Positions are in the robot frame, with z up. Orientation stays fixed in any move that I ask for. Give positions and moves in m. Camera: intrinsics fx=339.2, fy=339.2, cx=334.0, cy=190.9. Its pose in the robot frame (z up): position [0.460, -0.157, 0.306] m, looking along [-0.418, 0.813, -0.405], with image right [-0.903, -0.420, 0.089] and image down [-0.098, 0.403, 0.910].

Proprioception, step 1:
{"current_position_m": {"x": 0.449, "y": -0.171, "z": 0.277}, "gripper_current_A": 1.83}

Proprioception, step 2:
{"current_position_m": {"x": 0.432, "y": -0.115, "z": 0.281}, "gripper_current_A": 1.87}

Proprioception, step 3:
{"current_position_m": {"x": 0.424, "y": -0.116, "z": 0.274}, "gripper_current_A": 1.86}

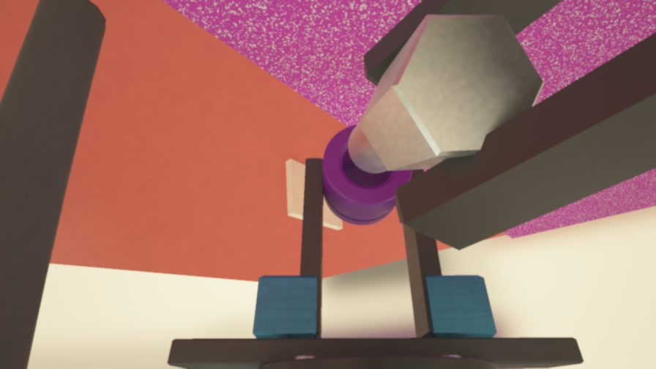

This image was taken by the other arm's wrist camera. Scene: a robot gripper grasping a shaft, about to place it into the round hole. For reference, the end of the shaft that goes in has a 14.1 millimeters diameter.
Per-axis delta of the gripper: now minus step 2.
{"x": -0.008, "y": -0.001, "z": -0.007}
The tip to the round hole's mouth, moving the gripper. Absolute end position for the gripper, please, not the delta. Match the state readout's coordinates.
{"x": 0.418, "y": -0.104, "z": 0.271}
